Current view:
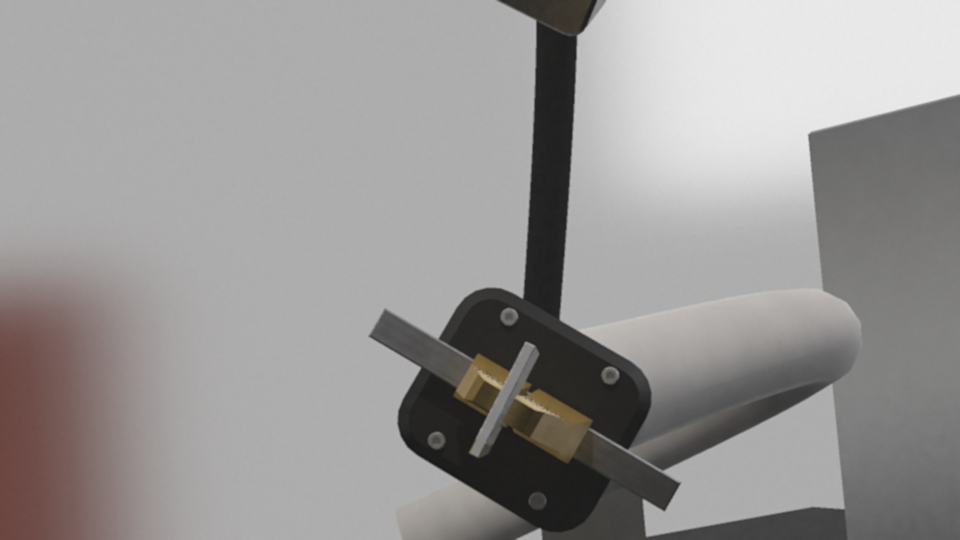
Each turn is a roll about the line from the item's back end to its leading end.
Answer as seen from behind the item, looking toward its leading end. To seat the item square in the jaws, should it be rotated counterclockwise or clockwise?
Counterclockwise
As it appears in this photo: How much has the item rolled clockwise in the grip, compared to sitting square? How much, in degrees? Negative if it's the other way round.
-3.1
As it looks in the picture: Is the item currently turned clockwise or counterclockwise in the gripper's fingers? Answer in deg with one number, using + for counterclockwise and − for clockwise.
+3.1
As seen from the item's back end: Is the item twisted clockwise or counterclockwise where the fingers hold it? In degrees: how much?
3.1° clockwise
